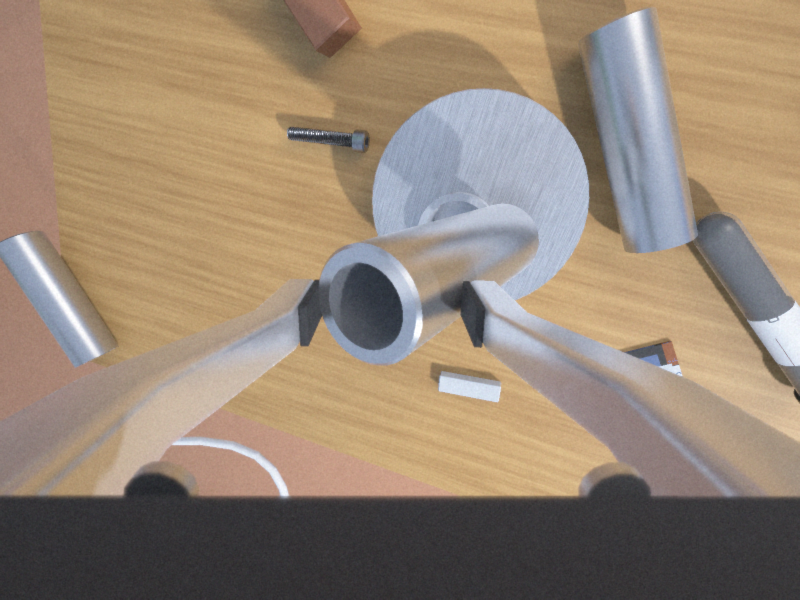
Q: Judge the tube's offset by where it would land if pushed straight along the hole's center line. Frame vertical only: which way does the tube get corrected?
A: Toward the bottom
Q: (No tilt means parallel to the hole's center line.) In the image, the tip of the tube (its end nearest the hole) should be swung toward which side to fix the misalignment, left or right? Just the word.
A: left
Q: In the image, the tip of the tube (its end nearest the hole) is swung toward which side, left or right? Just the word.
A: right
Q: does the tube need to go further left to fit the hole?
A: yes
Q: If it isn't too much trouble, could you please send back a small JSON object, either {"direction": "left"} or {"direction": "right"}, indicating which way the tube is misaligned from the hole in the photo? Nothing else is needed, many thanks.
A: {"direction": "right"}
